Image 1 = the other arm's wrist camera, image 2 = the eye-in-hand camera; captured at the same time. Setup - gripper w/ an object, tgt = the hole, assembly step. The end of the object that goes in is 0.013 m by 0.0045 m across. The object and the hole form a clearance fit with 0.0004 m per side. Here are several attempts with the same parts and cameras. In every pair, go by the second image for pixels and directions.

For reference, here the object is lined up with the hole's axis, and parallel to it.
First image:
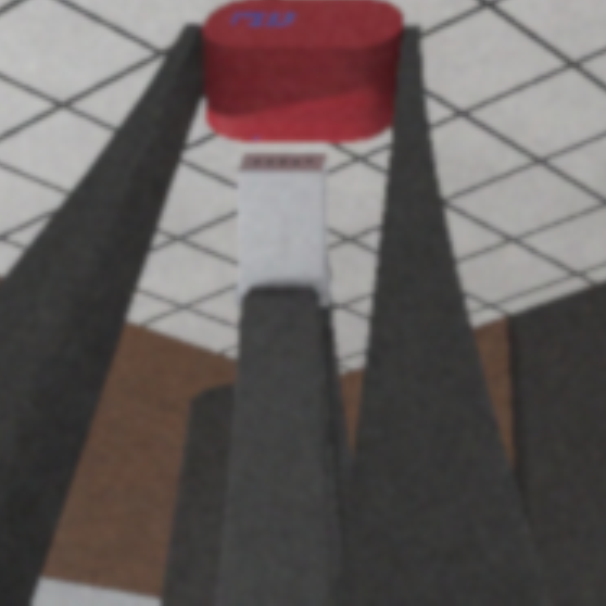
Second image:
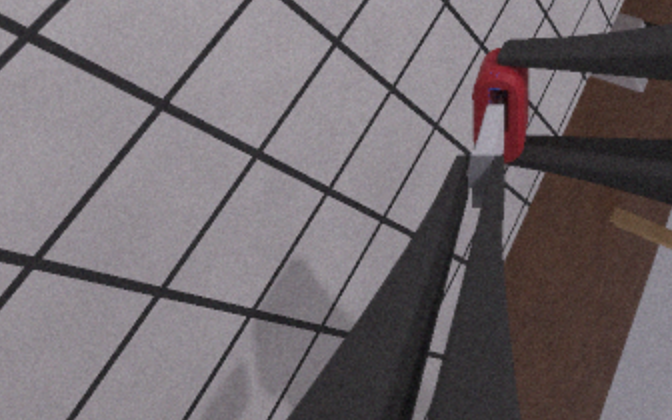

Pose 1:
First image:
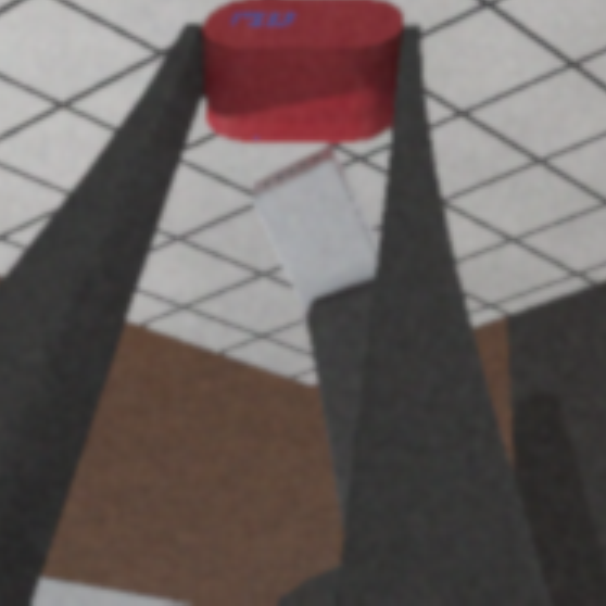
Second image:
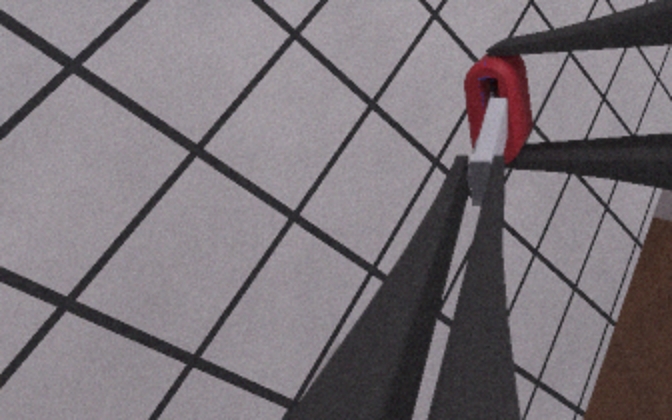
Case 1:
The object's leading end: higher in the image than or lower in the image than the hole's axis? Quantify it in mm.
1.6 mm lower
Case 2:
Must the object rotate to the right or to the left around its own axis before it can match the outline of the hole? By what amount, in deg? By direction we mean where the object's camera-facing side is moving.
11° left
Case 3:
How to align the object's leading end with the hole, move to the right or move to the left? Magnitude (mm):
3.8 mm left
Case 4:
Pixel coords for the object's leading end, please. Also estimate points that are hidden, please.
[498, 115]
